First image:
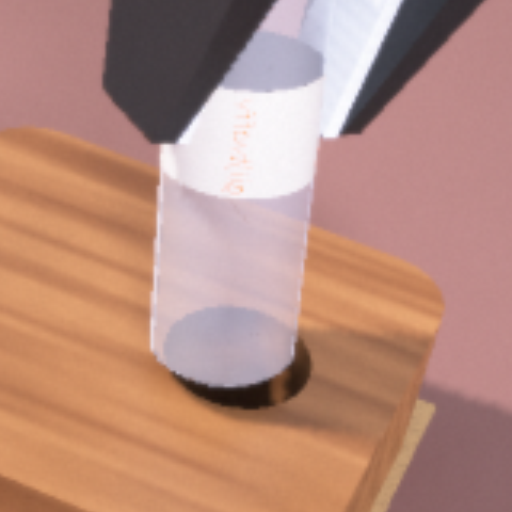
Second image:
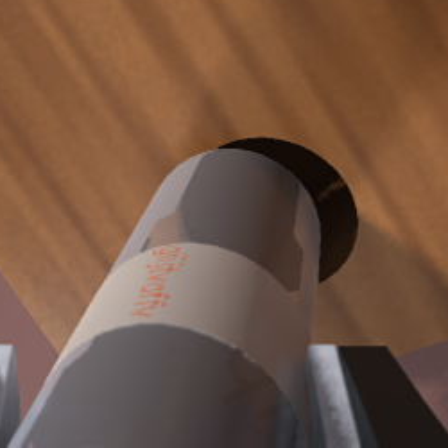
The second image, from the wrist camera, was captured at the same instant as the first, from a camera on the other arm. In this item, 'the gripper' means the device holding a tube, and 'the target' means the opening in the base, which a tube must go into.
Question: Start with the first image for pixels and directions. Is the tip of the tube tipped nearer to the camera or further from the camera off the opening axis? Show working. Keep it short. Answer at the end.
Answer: Tip at (221, 350)
30 mm back along its center line: (238, 163)
If it were straight, that would be at (254, 186)
The difference has a component of 22.9 px further from the camera
At about 4.46 px/mm, that's 22.9 / 4.46 = 5.1 mm
Its rear end leans asin(5.1 / 30) = 10° that way, so its tip points nearer to the camera
=> nearer
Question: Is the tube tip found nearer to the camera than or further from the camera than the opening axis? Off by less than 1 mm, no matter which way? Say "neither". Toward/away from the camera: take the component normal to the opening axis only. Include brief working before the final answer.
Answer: The first image: tip at (221, 350), opening at (237, 356)
The second image: tip at (234, 228), opening at (267, 217)
Let g be the gap along the axis, d the offset away from the first image's camera, and s the offset to the right in the first image
s ≈ -2.5 mm
In the first image it looks 0.3 mm out along the axis: 0.74 g + 0.67 d = 0.3
In the second image it looks 2.5 mm out along the axis: 0.54 g - 0.71 d + 0.45 s = 2.5
Solving: g = 3.0 mm, d = -2.8 mm
=> nearer
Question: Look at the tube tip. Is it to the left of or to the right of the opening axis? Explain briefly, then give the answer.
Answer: Tip at (221, 350), opening at (237, 356)
Gap along the axis ≈ 2.9 mm
Pushed straight in, it lands at (218, 365)
Its miss has a component of 16.9 px to the left
Scale that way ≈ 6.83 px/mm
Offset = 16.9 / 6.83 = 2.5 mm
=> left
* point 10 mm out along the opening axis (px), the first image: (248, 305)
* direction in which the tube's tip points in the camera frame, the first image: [-0.07, 0.83, 0.55]
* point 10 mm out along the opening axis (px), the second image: (256, 263)
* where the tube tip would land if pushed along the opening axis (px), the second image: (238, 216)
